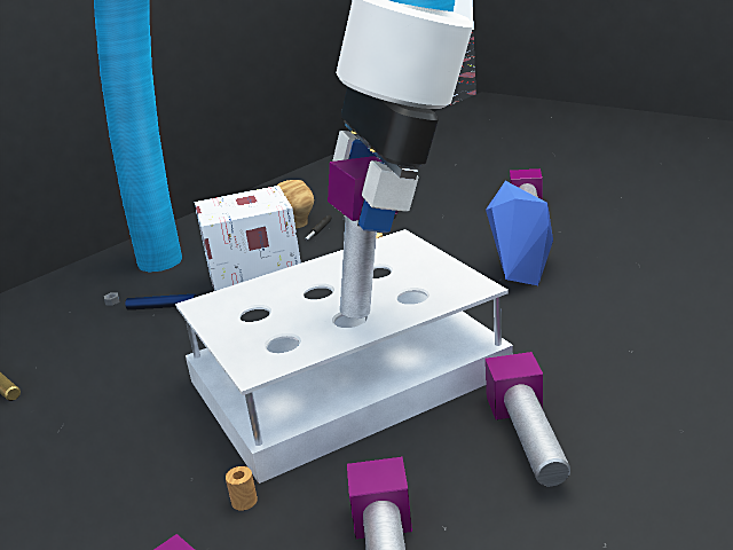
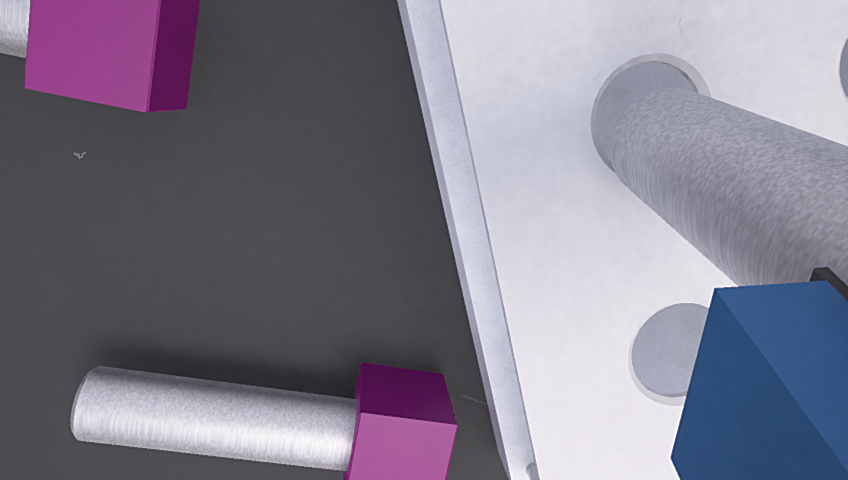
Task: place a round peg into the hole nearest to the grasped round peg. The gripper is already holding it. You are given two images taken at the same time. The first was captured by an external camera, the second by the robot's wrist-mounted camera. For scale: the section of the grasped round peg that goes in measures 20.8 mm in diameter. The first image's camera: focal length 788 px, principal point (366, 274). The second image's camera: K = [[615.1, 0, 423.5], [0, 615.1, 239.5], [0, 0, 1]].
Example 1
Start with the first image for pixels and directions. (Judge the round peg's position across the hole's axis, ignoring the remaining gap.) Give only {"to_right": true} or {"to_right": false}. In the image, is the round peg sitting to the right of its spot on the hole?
{"to_right": true}
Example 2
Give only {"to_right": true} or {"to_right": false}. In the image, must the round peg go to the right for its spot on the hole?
{"to_right": false}
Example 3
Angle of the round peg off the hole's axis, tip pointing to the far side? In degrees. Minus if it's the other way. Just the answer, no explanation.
+2
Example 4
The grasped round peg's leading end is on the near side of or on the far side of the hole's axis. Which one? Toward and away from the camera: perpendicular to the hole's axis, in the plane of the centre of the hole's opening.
far side
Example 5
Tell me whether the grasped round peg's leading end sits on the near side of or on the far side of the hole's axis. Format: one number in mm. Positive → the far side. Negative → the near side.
+1.7
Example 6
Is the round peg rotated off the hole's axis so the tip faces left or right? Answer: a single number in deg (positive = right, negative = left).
-10
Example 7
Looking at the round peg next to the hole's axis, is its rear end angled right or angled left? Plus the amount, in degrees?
10° right
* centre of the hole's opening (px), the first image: (349, 318)
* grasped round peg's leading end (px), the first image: (354, 312)
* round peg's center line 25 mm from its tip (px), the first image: (357, 279)
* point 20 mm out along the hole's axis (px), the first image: (346, 292)
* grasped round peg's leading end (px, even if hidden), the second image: (663, 143)
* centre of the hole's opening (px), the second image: (652, 119)
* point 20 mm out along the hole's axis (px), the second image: (708, 123)
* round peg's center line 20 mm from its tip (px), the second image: (712, 172)
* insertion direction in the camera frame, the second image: [-0.09, -0.23, 0.97]
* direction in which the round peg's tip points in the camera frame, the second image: [-0.03, -0.38, 0.92]
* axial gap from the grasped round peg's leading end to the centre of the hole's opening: 3.5 mm
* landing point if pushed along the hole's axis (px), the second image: (654, 141)
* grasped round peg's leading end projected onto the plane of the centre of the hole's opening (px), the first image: (355, 316)
